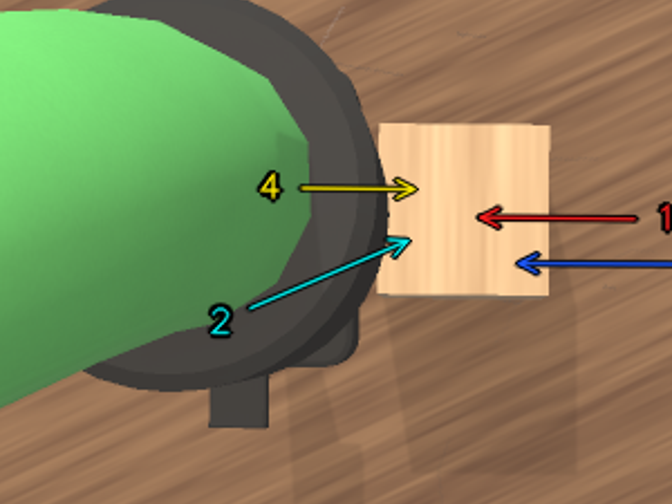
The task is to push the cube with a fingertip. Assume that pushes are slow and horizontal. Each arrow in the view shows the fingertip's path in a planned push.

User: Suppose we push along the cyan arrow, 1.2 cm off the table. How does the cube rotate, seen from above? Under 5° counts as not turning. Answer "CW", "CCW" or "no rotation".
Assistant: no rotation
